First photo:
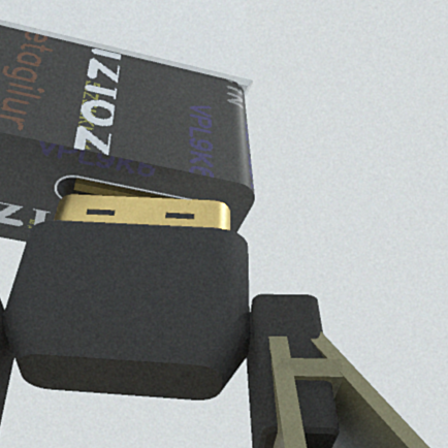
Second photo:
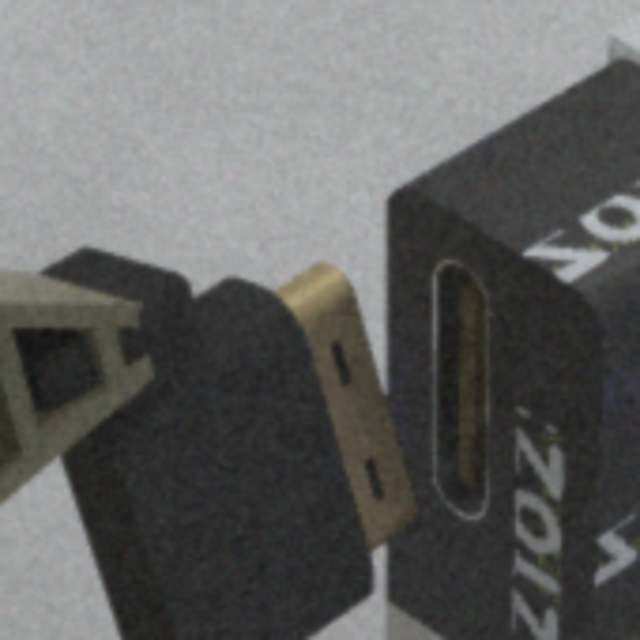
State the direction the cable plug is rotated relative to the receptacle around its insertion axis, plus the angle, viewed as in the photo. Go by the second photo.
counterclockwise, 16.6°

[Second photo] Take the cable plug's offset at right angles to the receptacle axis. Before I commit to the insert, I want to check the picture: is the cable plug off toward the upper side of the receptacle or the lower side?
It's off toward the upper side in the picture.

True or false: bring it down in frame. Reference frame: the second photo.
True

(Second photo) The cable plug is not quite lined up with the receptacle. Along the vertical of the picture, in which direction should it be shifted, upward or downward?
Downward

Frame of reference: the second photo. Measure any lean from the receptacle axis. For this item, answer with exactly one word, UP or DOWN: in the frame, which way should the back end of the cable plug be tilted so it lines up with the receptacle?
UP

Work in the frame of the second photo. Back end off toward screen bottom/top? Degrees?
Toward screen bottom, 1.5°

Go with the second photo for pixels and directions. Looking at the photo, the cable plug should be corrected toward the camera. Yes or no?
Yes

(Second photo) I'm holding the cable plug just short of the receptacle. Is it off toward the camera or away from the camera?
It's off away from the camera.

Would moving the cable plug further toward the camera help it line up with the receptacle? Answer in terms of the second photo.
Yes

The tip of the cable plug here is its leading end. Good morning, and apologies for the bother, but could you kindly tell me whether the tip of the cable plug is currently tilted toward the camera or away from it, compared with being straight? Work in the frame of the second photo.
Toward
